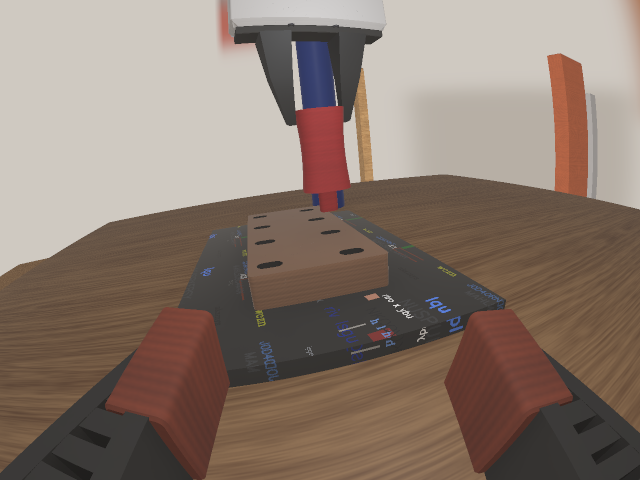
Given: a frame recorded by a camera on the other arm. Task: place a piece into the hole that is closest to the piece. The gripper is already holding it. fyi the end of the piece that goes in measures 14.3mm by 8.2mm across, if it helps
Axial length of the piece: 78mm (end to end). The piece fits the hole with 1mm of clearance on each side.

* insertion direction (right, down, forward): [0.09, 0.95, 0.28]

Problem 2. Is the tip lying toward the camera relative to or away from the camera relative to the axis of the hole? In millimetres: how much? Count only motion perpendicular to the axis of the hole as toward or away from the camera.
Hard to tell from this view: somewhere between 11.0 mm toward and 3.0 mm away. A closer look or another angle would help.
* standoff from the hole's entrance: 18.1 mm

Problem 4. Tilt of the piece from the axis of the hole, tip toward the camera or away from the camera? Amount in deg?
away, 3.3°
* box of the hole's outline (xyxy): [320, 229, 340, 234]
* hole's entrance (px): (330, 232)
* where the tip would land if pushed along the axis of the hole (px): (331, 232)
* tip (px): (329, 210)
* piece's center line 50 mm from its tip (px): (322, 145)
